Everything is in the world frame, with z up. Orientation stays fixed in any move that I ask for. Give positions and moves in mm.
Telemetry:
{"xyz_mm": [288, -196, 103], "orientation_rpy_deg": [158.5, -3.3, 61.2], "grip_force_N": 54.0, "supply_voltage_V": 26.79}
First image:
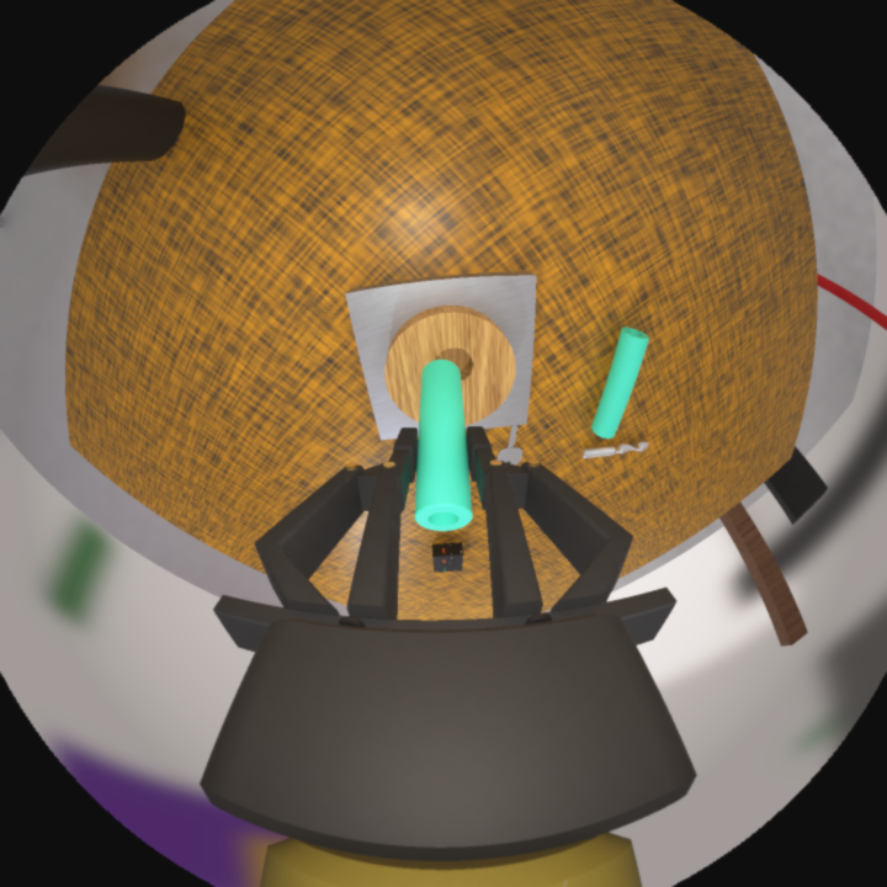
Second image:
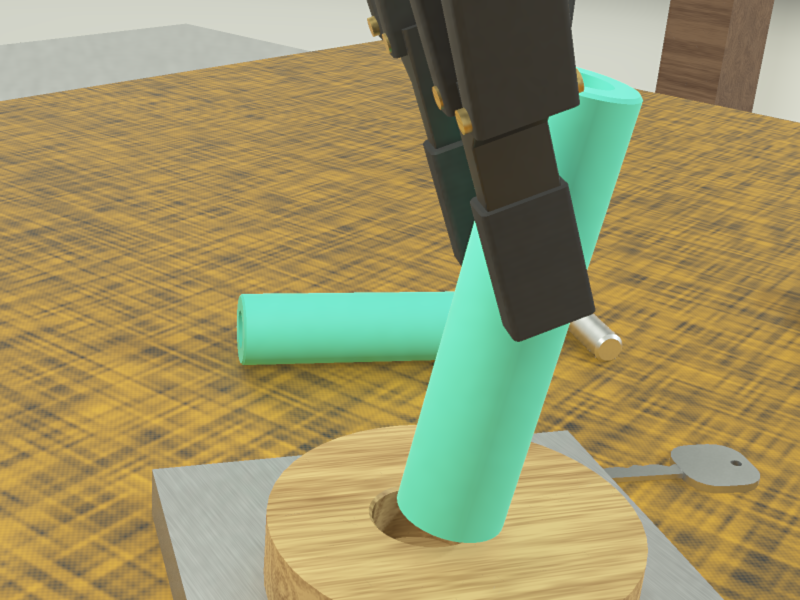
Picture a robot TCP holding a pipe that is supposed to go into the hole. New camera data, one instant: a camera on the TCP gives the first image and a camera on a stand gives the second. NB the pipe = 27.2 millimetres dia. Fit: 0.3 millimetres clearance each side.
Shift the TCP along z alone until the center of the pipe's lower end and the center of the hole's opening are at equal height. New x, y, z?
[288, -196, 95]
